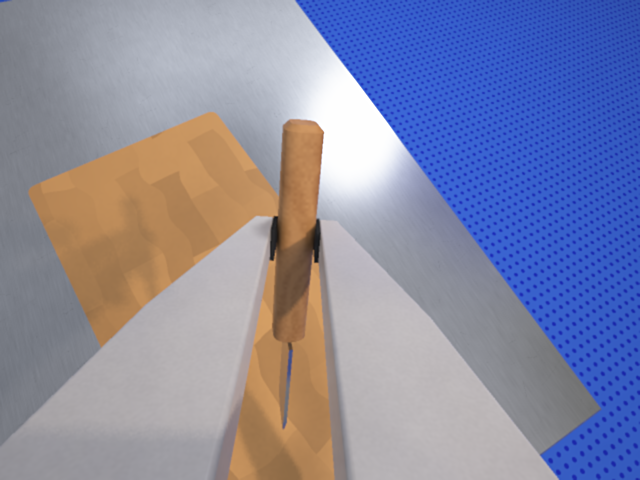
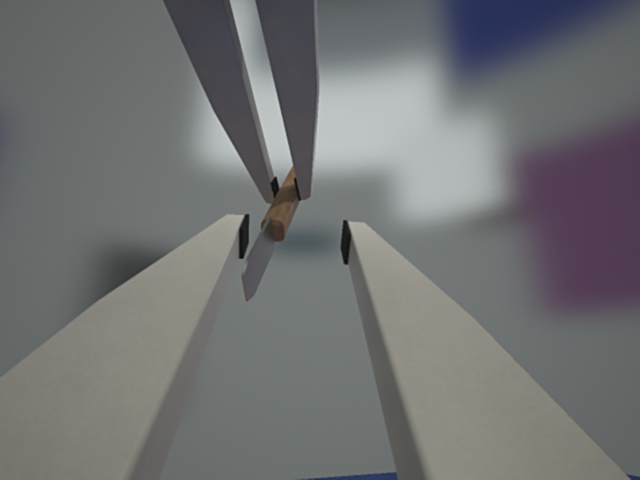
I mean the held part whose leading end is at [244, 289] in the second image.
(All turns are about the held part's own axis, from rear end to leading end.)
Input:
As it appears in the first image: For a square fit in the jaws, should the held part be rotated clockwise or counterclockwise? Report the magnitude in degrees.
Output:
clockwise, 9°

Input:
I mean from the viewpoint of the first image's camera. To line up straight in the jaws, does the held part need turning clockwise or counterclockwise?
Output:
clockwise

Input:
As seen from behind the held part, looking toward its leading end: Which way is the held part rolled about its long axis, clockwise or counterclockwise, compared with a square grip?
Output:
counterclockwise

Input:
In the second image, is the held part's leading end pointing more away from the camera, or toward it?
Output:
toward

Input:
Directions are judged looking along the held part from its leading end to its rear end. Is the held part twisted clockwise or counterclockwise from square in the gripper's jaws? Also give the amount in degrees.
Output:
clockwise, 9°
